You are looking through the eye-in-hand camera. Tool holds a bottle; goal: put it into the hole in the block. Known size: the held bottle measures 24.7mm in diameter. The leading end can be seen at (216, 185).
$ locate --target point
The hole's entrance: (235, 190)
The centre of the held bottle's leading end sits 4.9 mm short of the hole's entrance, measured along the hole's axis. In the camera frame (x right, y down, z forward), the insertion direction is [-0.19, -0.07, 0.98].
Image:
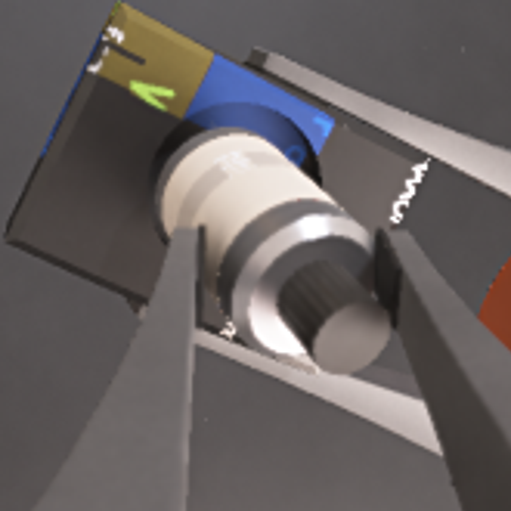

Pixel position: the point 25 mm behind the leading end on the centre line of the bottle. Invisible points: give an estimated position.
(272, 249)

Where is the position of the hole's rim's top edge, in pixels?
(236, 101)

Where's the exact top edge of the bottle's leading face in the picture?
(220, 133)

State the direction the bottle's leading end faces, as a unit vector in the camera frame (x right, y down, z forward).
[-0.38, -0.29, 0.88]

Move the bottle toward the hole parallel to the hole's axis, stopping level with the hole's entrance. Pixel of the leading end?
(211, 180)

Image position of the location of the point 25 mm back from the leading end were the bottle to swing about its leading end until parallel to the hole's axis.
(243, 217)

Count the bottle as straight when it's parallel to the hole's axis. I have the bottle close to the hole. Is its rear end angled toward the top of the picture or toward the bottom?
Bottom

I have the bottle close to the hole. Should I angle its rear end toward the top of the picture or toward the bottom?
Top

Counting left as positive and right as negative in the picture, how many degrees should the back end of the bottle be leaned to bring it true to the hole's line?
11°

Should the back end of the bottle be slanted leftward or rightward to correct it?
It should be slanted leftward.

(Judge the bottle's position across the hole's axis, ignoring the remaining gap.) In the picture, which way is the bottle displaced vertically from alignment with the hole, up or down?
Up

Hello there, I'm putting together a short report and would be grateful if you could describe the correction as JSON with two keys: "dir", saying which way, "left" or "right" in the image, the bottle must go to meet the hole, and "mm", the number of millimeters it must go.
{"dir": "right", "mm": 4.7}
